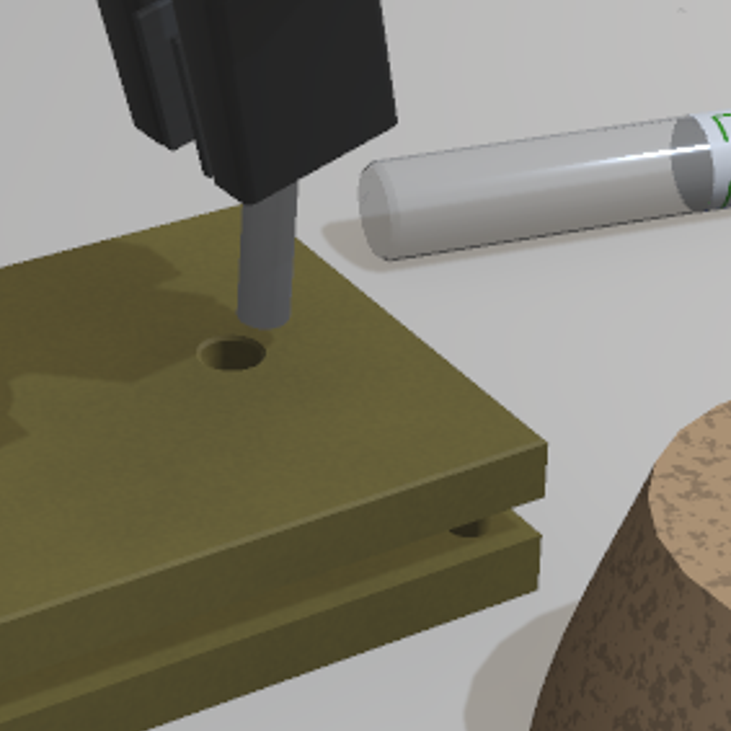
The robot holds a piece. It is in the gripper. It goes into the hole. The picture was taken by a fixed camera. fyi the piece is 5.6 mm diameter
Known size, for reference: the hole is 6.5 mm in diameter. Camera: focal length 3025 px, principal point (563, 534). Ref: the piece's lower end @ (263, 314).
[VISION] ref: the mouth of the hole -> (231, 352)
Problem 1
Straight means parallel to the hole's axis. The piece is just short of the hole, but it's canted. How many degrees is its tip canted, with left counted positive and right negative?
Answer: +2°
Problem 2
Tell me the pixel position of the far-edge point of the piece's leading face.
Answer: (263, 299)
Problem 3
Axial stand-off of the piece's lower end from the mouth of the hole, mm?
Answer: 4 mm
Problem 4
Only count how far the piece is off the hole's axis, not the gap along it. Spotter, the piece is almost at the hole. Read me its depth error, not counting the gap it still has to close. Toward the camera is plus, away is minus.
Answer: -2 mm
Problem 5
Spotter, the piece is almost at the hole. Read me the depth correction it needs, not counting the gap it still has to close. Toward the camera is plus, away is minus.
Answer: +2 mm
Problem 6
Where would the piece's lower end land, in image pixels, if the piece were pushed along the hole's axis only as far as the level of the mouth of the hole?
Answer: (263, 343)
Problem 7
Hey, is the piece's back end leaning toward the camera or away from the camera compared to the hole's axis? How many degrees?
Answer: 4 degrees toward
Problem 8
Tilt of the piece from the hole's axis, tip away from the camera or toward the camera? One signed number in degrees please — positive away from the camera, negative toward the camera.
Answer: 4
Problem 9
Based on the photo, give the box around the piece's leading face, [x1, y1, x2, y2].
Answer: [237, 299, 289, 329]
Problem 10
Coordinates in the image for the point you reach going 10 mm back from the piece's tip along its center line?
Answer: (268, 233)
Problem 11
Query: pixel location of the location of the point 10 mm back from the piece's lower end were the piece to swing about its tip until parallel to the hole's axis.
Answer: (264, 230)
